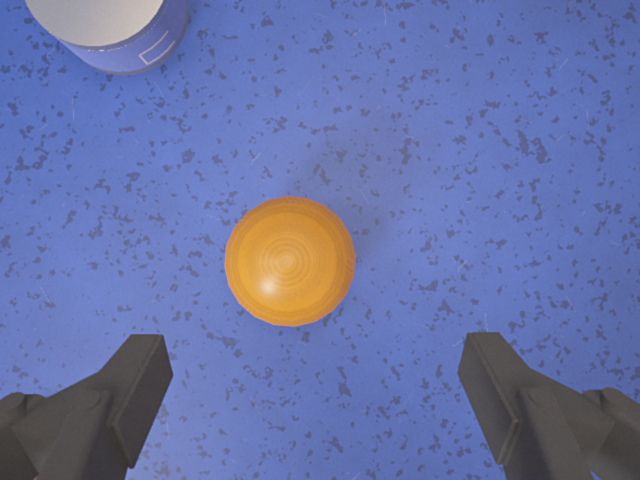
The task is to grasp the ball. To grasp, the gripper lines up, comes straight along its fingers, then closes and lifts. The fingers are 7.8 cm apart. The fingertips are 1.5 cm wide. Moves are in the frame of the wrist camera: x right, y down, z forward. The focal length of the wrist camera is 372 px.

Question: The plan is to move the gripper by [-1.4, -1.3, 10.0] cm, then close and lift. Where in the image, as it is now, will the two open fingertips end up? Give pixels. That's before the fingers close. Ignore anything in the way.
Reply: [219, 273] and [365, 272]

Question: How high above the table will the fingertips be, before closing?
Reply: 4.5 cm

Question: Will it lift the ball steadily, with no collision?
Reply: Yes

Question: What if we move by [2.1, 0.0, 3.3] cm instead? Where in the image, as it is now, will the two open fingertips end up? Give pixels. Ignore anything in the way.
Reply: [265, 326] and [485, 325]

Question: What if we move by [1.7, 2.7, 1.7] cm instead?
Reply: [245, 425] and [494, 423]
